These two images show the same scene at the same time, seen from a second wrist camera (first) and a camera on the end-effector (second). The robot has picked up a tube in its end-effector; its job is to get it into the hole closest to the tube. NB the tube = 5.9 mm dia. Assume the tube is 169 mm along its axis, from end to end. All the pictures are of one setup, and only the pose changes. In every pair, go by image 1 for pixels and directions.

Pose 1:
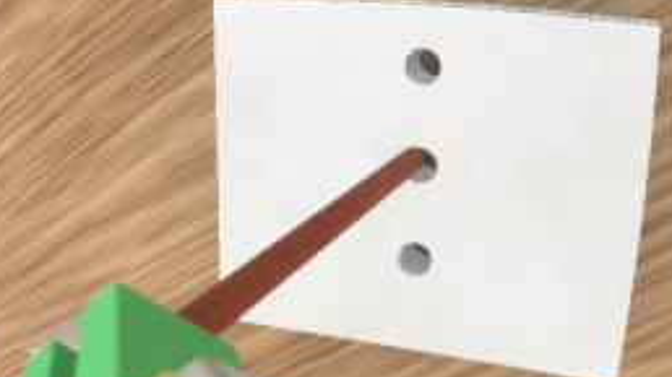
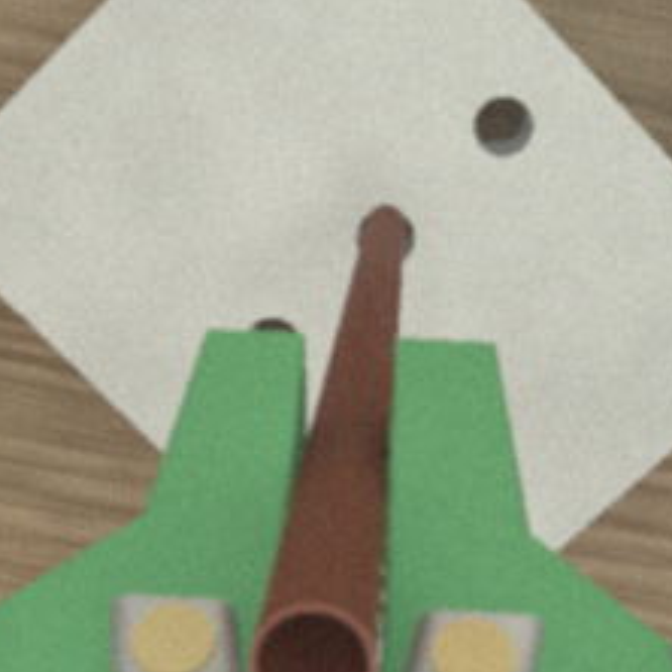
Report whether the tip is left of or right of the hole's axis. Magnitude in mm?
left, 2 mm
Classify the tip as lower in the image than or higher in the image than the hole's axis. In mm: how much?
higher, 1 mm
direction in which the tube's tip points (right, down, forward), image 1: [0.50, -0.35, 0.79]
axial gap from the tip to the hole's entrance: 0 mm

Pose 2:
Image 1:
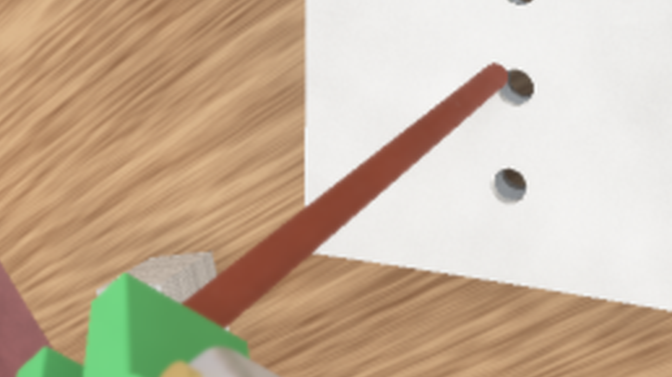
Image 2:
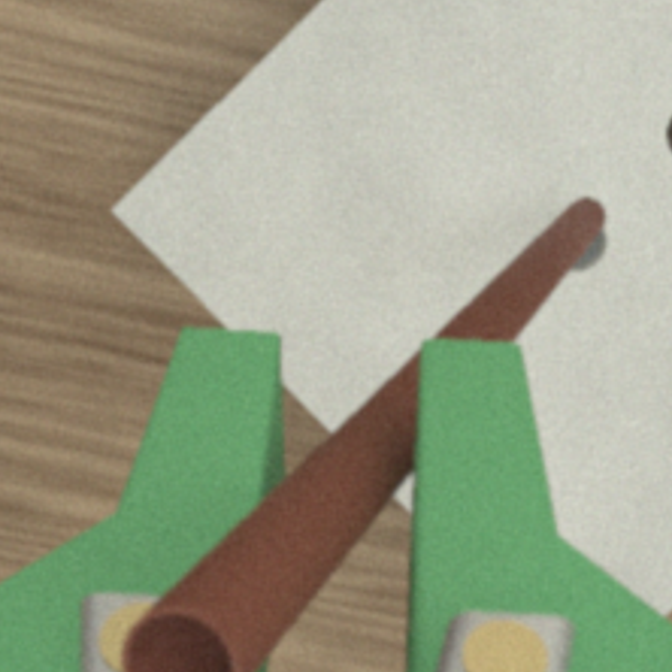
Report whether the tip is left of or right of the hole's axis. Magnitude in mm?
left, 4 mm
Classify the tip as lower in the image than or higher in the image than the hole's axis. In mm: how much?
higher, 3 mm
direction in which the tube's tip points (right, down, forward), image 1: [0.60, -0.47, 0.65]
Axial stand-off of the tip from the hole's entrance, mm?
Can't tell exactly at this size: probably 0 to 18 mm. A closer look would settle it.
